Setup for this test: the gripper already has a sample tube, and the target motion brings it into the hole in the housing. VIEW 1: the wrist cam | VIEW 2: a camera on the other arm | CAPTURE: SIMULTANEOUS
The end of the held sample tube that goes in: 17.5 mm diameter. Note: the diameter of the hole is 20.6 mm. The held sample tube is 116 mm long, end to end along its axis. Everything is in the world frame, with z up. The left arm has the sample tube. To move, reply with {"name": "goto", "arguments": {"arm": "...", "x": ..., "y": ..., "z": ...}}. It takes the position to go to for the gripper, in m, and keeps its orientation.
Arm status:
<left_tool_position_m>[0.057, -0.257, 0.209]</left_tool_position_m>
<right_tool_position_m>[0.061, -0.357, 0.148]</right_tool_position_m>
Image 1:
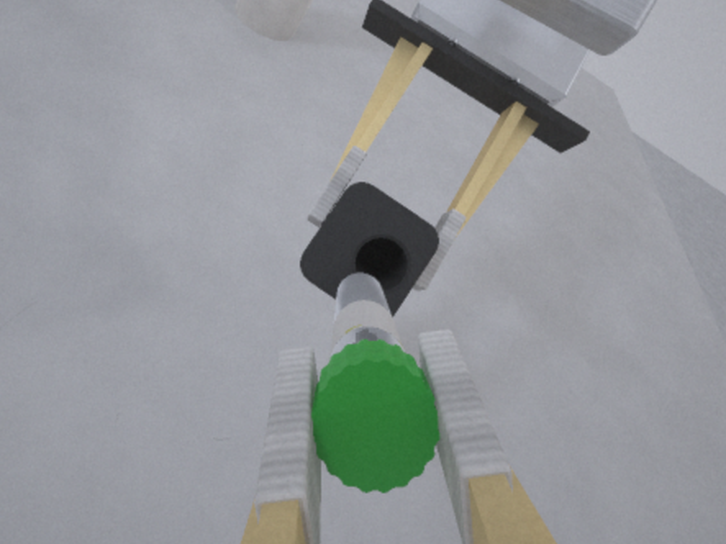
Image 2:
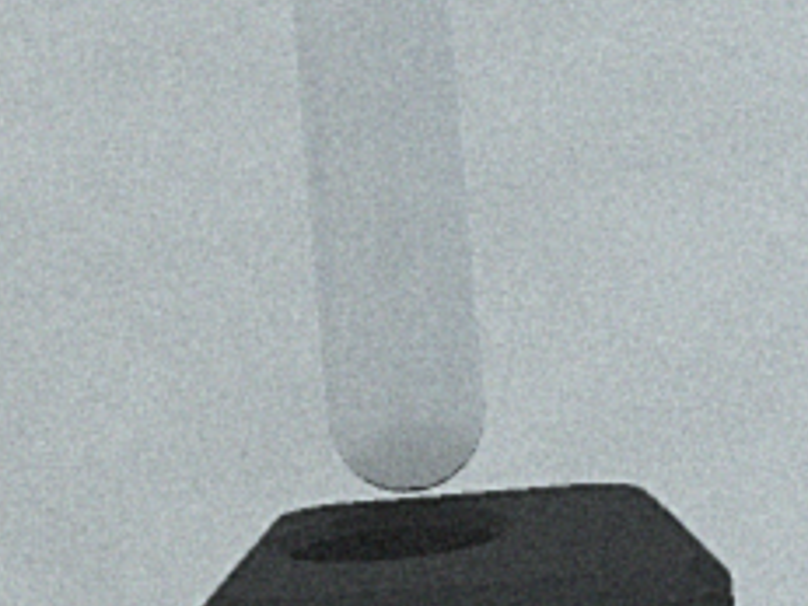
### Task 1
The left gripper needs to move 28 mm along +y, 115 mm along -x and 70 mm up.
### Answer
{"name": "goto", "arguments": {"arm": "left", "x": -0.058, "y": -0.229, "z": 0.279}}
